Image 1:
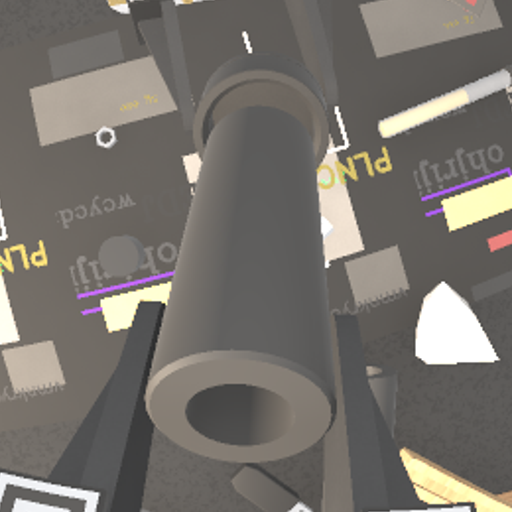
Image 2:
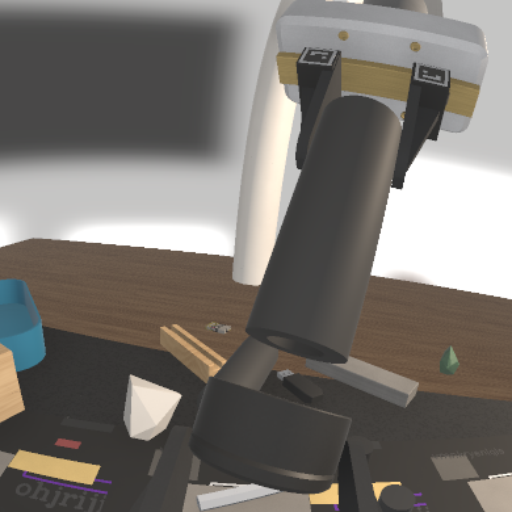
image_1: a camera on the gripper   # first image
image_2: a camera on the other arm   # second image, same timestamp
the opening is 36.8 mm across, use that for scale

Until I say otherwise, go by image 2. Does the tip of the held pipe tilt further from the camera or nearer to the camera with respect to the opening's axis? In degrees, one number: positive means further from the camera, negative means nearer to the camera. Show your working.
Tip at (295, 346)
50 mm back along its center line: (335, 215)
If it were straight, that would be at (335, 212)
The difference has a component of 2.7 px further from the camera
At about 1.3 px/mm, that's 2.7 / 1.3 = 2.1 mm
Its rear end leans asin(2.1 / 50) = 2° that way, so its tip points nearer to the camera
So: -2
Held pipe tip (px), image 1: (260, 155)
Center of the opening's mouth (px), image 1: (261, 135)
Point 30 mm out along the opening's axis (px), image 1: (258, 176)
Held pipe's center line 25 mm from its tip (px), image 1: (256, 198)
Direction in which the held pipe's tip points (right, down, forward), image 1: [0.04, -0.42, 0.91]
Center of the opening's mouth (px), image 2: (280, 397)
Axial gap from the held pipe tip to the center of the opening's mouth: 17.0 mm
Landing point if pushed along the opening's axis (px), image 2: (280, 397)
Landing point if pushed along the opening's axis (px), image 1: (261, 133)
